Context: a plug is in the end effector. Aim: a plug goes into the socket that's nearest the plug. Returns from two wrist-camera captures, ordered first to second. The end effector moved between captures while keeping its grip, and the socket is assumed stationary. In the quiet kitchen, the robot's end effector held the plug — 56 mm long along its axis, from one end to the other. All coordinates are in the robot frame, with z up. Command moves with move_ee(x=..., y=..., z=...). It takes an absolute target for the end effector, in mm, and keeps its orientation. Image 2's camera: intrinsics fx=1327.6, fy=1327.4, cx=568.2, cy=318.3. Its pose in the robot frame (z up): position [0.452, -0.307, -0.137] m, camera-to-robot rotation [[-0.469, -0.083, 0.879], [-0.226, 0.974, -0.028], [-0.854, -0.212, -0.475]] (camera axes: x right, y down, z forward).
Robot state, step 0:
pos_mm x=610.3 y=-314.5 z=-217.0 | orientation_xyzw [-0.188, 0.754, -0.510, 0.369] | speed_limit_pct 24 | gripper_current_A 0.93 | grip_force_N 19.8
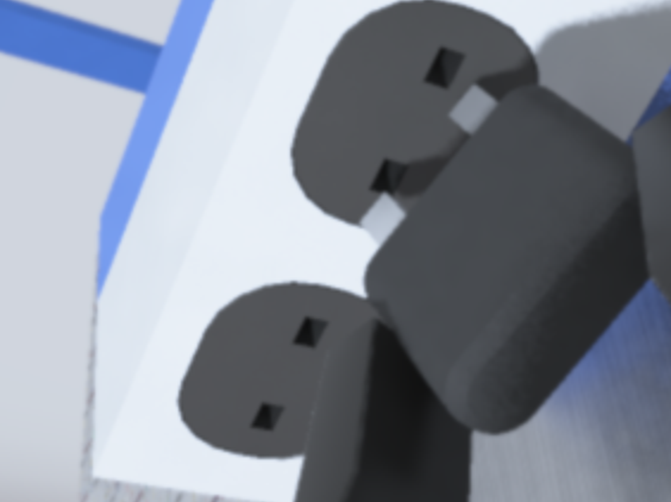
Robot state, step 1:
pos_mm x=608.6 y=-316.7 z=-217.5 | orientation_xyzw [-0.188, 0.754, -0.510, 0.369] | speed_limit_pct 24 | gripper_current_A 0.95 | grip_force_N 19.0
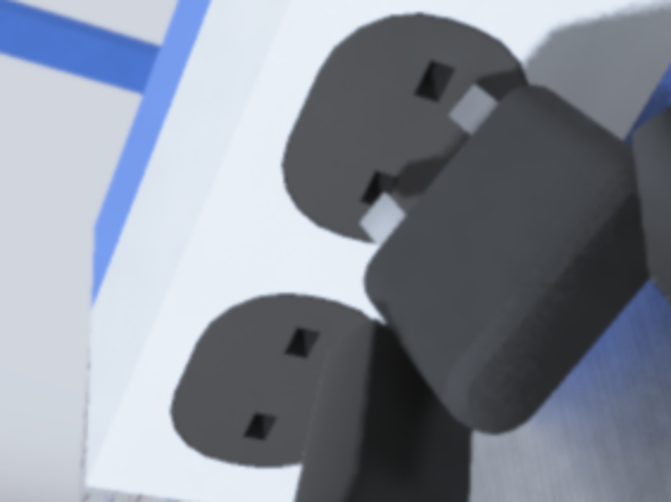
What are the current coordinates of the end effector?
x=608.6 y=-316.7 z=-217.5

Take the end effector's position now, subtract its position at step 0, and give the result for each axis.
x=-1.7 y=-2.2 z=-0.5

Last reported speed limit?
24%
